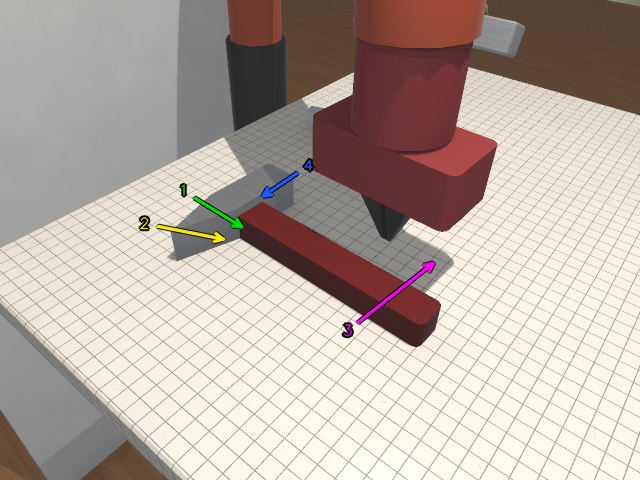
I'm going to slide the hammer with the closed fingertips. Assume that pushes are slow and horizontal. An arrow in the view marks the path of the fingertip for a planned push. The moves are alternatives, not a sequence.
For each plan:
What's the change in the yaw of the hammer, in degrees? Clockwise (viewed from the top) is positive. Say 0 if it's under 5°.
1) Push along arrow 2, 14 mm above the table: -31
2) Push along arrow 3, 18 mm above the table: -24
